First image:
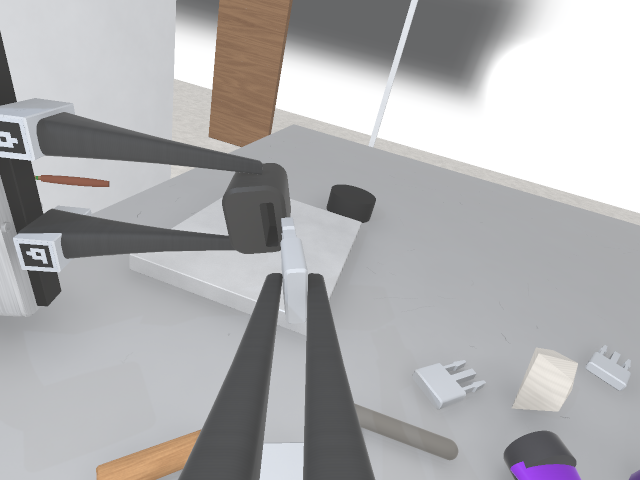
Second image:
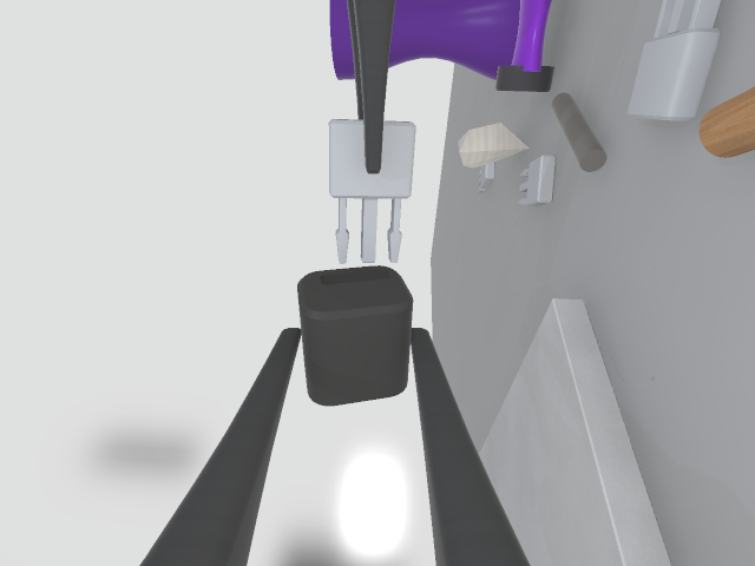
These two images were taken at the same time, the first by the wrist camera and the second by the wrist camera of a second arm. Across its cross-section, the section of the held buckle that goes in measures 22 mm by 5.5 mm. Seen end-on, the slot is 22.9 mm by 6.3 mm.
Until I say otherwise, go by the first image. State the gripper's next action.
Tilt the held buckle's rear end 6° to the left, pivoting on its tip. Turn it 5° anticlockwise, as seen from its rear end. Move the held buckle 8.9 mm to the left and 3.7 mm toward the viewer. Then push it straight in.
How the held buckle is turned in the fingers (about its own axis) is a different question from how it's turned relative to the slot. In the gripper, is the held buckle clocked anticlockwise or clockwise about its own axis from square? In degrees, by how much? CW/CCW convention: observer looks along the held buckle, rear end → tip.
0°
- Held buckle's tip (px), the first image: (287, 236)
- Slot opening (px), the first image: (269, 225)
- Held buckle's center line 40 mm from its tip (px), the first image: (295, 290)
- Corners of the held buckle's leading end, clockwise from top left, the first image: (281, 217), (293, 217), (293, 253), (282, 254)
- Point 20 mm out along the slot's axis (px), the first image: (265, 247)
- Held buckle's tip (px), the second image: (367, 260)
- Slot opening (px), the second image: (355, 276)
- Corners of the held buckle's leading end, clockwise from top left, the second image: (338, 258), (394, 257), (397, 263), (339, 263)
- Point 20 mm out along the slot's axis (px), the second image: (355, 219)
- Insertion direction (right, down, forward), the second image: [-0.01, 0.87, 0.50]
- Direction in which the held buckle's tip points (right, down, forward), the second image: [-0.04, 0.92, 0.40]
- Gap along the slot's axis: 1.5 mm
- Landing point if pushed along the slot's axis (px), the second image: (367, 264)
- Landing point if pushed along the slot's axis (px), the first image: (287, 234)
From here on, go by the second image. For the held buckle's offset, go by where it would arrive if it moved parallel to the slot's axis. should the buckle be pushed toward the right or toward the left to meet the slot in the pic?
toward the left
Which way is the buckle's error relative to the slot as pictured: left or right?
Right
